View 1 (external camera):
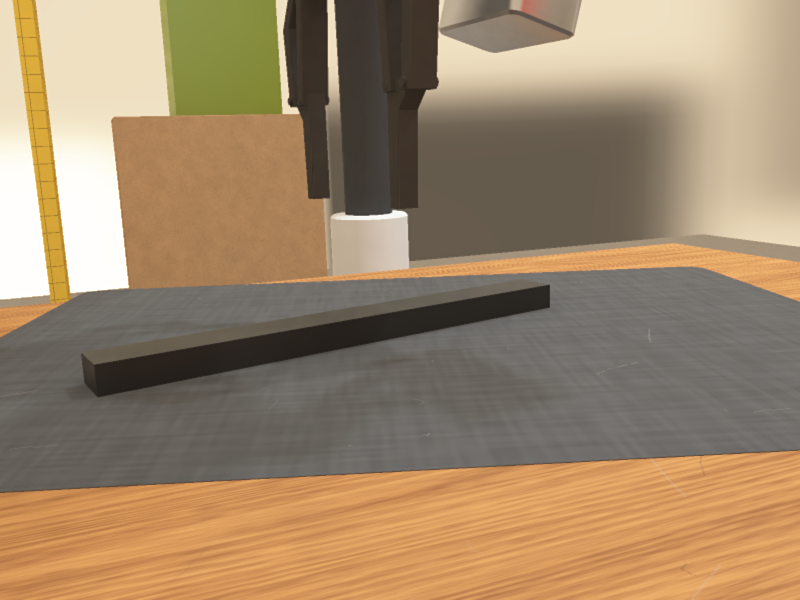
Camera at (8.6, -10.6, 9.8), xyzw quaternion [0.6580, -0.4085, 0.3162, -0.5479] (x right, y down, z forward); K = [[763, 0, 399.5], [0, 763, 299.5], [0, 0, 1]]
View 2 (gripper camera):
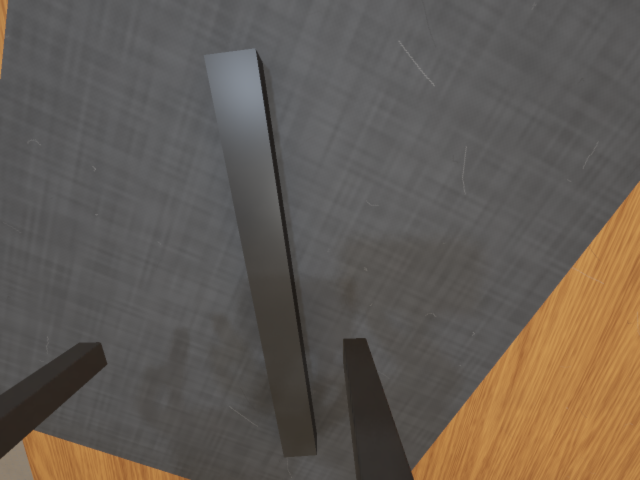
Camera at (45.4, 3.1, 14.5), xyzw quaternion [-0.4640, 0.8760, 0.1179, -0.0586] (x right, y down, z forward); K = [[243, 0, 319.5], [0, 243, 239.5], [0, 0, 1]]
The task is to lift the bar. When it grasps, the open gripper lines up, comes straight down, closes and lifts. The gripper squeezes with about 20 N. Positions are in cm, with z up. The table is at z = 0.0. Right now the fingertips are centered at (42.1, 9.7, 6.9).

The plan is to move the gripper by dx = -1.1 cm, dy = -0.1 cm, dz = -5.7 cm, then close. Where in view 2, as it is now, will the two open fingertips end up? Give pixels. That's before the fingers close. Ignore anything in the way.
(200, 298) and (346, 295)

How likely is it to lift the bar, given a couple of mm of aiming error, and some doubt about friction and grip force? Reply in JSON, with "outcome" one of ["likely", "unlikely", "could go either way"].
{"outcome": "could go either way"}
